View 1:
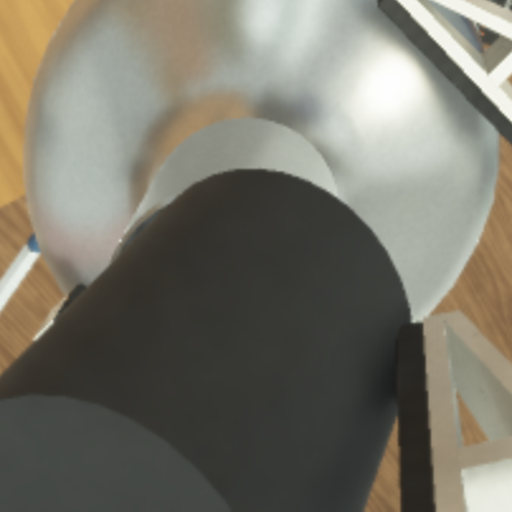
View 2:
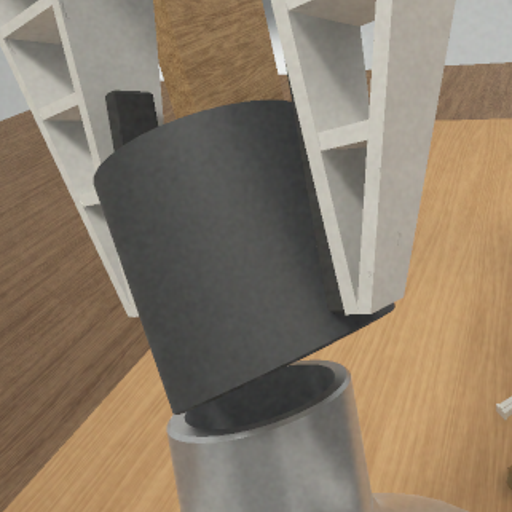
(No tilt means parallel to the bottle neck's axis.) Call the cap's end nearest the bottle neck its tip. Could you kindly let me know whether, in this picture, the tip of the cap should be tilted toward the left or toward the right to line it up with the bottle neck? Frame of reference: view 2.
The tip should be tilted toward the left.
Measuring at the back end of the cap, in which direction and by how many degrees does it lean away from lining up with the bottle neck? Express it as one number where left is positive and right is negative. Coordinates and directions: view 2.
+11.1°
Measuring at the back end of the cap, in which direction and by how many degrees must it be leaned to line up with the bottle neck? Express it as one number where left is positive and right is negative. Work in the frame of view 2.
-11.1°
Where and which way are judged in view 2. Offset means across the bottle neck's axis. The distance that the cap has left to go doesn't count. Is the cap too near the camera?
Yes
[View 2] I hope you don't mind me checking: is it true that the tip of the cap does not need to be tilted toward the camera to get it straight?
Yes
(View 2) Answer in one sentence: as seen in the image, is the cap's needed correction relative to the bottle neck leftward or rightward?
Its needed correction is leftward.
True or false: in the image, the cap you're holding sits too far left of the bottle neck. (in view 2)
False
